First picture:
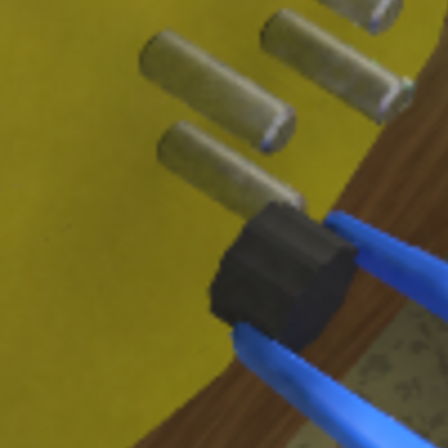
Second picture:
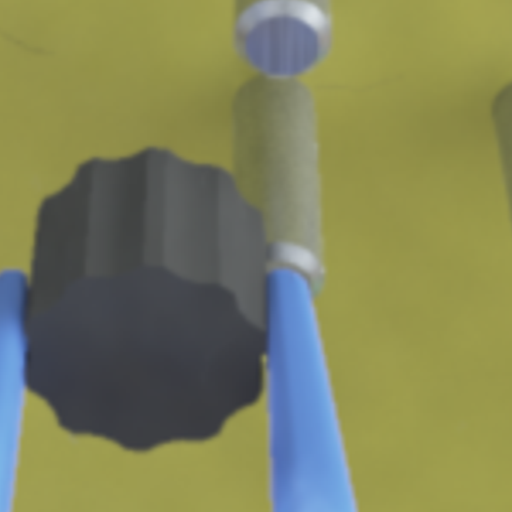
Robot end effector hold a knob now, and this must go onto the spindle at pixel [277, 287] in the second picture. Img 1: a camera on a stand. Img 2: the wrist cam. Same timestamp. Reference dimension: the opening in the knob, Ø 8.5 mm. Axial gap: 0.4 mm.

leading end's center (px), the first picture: x=248, y=257
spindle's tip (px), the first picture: x=294, y=221
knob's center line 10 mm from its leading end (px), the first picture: x=301, y=291
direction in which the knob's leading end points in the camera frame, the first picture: [-0.81, -0.50, 0.31]
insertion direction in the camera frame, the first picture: [-0.80, -0.51, 0.32]
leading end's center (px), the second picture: x=149, y=239
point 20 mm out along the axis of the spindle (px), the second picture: x=282, y=480
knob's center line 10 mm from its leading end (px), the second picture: x=146, y=329
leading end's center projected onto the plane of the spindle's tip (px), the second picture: x=149, y=235
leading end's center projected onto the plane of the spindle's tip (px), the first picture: x=246, y=256
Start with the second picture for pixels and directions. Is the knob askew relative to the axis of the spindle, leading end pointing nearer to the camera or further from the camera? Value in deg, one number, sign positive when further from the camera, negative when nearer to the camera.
-1
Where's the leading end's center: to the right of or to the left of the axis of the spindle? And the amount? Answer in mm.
left, 11 mm
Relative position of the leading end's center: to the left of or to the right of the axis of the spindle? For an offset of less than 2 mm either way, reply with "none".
left
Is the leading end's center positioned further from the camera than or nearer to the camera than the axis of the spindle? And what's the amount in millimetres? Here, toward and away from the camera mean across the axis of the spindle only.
nearer, 6 mm
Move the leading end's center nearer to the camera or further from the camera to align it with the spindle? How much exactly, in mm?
further, 6 mm
